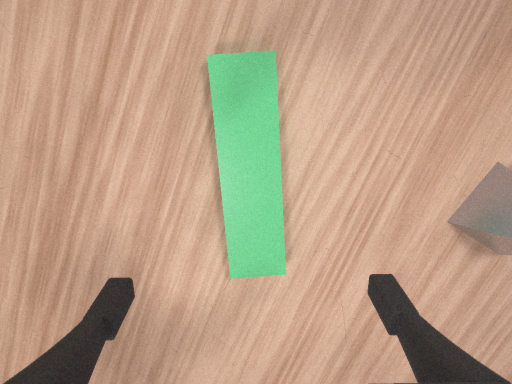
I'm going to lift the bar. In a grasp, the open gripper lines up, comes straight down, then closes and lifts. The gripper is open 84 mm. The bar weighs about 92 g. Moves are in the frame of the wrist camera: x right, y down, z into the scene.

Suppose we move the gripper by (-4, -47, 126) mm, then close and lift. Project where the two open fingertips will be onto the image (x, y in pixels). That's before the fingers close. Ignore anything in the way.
(188, 173) and (308, 172)

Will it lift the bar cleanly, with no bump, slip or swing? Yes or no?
Yes
